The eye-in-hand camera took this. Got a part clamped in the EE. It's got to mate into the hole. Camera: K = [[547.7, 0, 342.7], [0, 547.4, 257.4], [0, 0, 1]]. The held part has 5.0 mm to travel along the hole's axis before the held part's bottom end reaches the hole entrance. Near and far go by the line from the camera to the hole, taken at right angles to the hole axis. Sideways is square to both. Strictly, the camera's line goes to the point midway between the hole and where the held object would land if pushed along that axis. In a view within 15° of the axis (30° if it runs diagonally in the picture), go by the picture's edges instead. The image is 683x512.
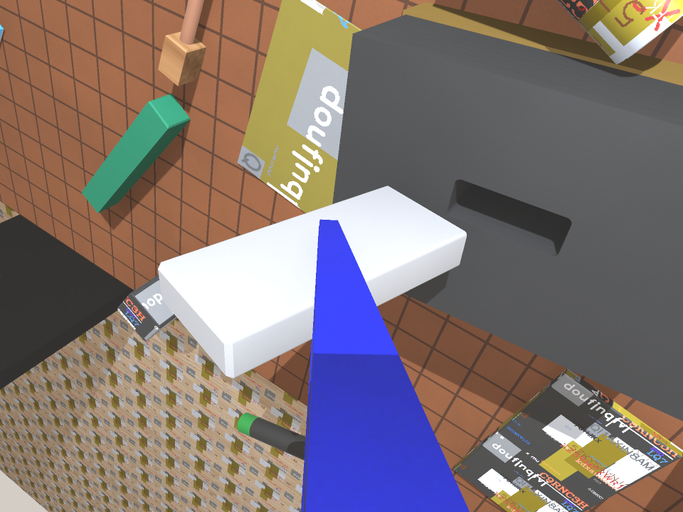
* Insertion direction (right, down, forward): [0.51, -0.47, 0.72]
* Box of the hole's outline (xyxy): [446, 177, 573, 258]
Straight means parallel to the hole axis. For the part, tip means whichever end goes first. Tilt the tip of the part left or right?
Left
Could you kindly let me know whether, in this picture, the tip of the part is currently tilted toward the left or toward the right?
The tip is tilted toward the right.
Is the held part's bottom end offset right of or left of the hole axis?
Left
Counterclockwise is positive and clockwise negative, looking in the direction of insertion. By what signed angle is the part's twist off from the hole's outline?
+3°
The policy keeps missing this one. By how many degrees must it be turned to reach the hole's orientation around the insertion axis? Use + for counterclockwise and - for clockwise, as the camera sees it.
-3°
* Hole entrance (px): (505, 217)
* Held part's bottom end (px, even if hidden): (423, 223)
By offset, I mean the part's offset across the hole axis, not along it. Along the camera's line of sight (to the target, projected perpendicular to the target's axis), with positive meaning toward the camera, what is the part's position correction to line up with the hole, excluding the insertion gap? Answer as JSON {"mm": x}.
{"mm": 14}
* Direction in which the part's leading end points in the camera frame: [0.76, -0.32, 0.56]
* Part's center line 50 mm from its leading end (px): (276, 283)
